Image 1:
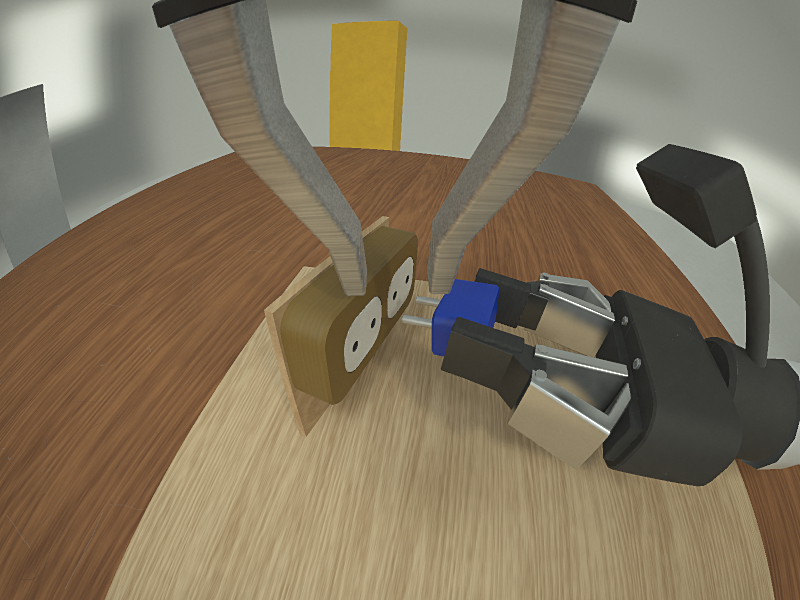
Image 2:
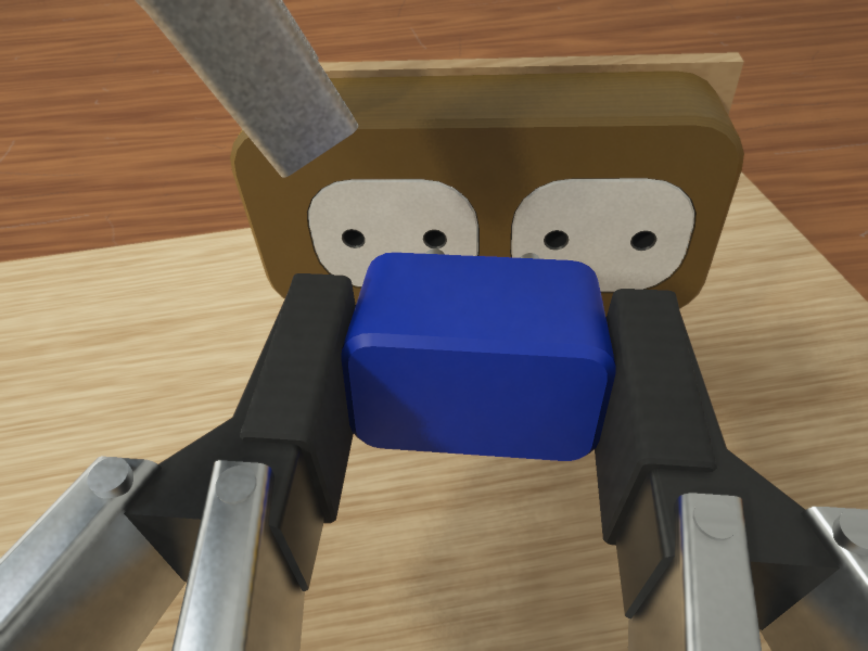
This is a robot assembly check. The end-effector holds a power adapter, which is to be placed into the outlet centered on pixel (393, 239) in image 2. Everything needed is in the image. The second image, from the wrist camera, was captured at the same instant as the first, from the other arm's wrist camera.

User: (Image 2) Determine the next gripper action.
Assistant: Tilt the power adapter's tail end 7° further from the camera, pivoting on its tip. Turn it 3° anticlockwise, as seen from its tail end. Shift the power adapter 19 mm to the left and 10 mm further from the camera. Then slide it straight in.
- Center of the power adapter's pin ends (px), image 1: (410, 308)
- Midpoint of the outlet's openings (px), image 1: (364, 334)
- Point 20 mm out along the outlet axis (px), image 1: (402, 346)
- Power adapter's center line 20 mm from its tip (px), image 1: (448, 315)
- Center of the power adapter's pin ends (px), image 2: (482, 258)
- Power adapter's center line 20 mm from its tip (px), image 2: (478, 318)
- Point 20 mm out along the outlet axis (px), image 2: (380, 297)
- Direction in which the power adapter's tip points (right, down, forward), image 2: [0.09, -0.62, 0.78]
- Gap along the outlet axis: 15 mm
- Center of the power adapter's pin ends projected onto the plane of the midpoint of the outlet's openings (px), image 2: (484, 215)
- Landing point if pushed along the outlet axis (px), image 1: (383, 300)

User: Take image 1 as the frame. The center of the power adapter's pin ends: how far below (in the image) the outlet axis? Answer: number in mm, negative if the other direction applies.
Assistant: -19

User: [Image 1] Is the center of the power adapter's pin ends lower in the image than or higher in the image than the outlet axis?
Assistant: Higher
